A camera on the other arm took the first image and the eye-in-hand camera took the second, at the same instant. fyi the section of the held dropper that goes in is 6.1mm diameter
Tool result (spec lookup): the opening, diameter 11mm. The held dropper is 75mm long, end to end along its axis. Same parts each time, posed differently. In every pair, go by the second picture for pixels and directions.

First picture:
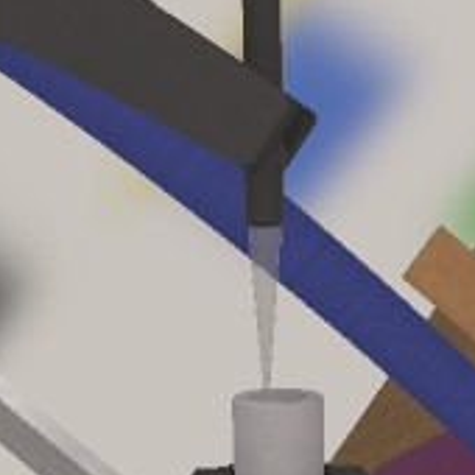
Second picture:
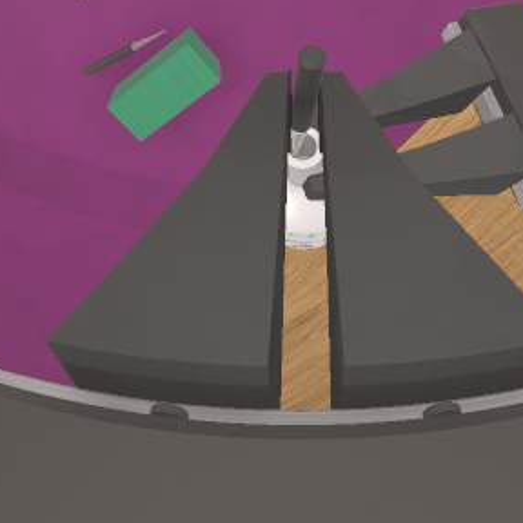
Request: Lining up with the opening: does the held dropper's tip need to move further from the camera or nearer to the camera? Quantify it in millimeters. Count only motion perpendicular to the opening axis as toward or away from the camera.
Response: further, 3.0 mm
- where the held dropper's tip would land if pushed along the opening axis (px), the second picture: (294, 154)

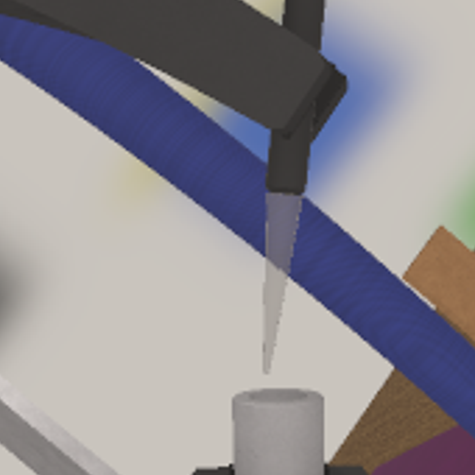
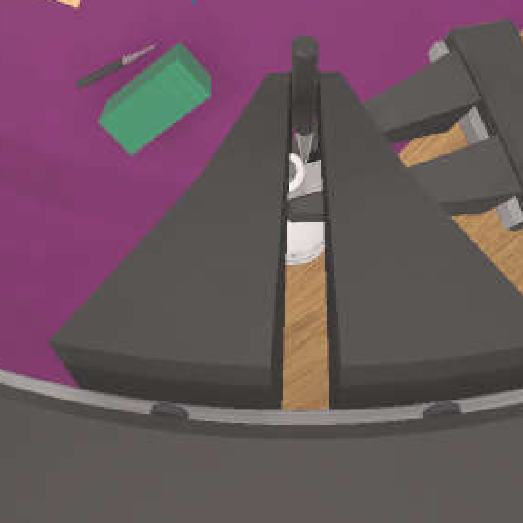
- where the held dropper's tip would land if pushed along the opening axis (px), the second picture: (304, 169)

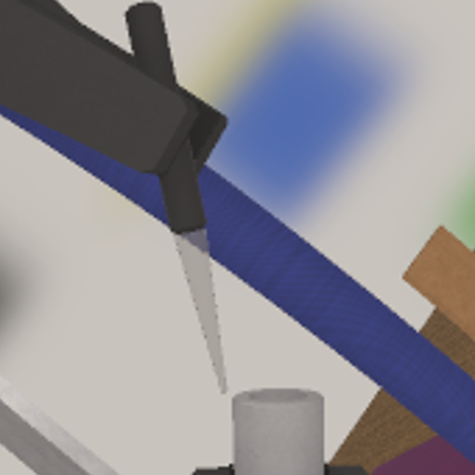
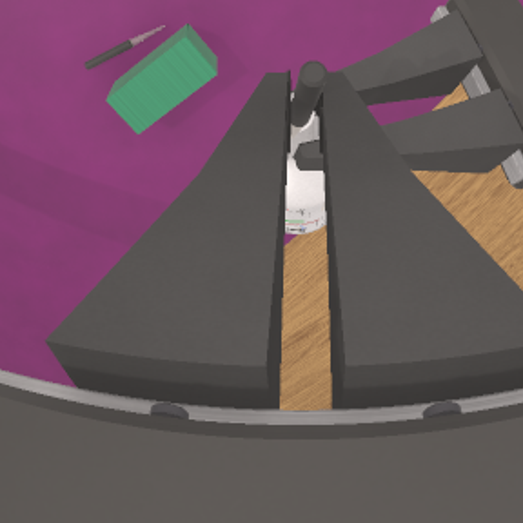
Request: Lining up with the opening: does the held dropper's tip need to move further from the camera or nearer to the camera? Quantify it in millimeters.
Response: further, 10.6 mm
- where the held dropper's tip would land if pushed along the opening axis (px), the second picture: (292, 137)

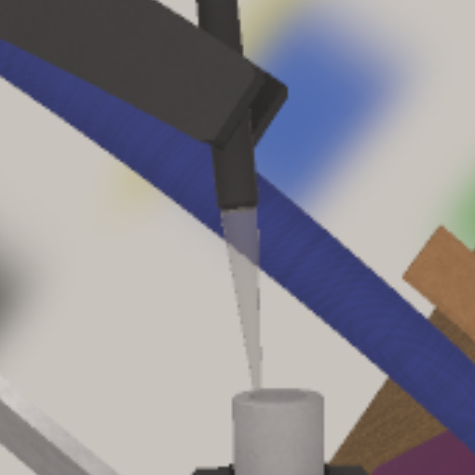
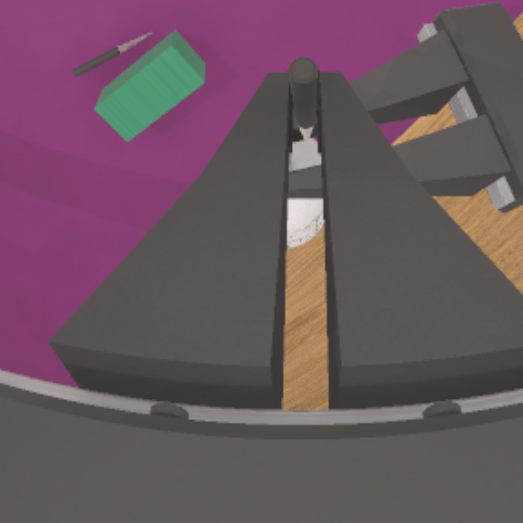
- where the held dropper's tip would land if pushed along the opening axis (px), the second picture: (306, 143)
